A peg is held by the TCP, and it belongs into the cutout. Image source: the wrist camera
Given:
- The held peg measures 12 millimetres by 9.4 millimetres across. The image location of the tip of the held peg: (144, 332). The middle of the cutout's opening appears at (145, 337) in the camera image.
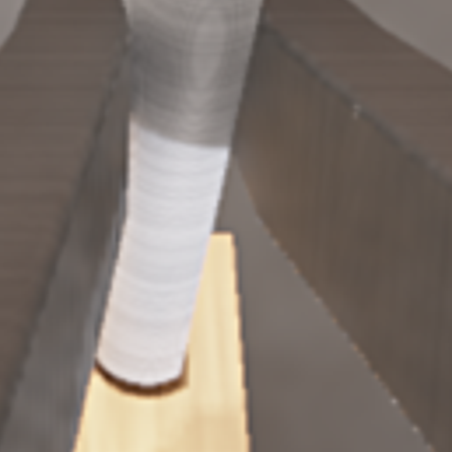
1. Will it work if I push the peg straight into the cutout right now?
Yes. It's lined up and straight, so slide it straight in.
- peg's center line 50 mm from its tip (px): (186, 83)
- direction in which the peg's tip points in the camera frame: [0.00, 0.53, 0.85]
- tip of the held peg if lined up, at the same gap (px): (146, 332)
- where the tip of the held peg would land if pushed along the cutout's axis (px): (143, 337)
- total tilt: 0°
